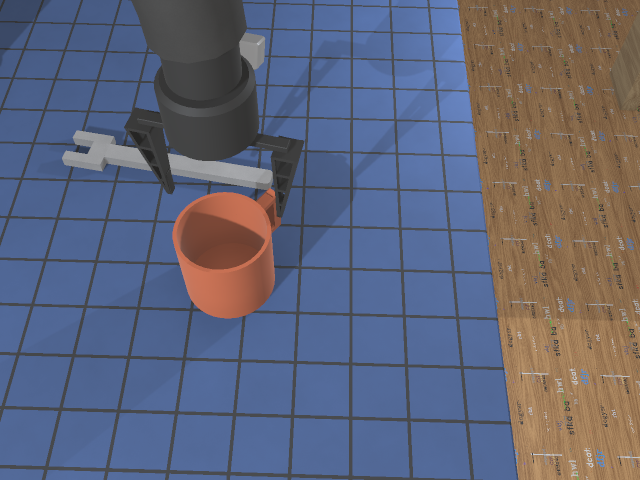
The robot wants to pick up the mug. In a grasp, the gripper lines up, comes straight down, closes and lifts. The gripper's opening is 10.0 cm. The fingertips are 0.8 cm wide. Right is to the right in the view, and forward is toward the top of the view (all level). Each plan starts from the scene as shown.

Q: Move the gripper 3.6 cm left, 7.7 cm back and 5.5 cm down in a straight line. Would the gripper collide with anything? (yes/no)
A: yes

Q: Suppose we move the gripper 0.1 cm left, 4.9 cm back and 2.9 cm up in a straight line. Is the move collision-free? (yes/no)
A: yes

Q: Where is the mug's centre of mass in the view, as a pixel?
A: [231, 256]

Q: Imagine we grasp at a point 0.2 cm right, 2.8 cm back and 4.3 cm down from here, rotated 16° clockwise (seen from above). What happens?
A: It's held firmly, and lifts cleanly.

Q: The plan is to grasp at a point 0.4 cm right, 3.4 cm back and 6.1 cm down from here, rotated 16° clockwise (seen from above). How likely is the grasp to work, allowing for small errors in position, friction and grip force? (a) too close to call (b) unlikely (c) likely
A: c

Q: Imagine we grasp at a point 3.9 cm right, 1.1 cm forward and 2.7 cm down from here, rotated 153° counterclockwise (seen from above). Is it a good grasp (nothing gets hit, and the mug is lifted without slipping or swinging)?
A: Yes.

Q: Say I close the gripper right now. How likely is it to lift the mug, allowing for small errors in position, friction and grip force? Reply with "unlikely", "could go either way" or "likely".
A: unlikely

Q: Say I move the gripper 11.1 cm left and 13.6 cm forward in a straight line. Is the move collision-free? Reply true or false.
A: true

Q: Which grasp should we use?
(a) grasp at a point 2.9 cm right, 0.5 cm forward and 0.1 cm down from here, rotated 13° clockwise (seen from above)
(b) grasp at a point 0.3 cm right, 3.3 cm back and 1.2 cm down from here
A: (b)

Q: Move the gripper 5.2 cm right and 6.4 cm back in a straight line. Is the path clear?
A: No
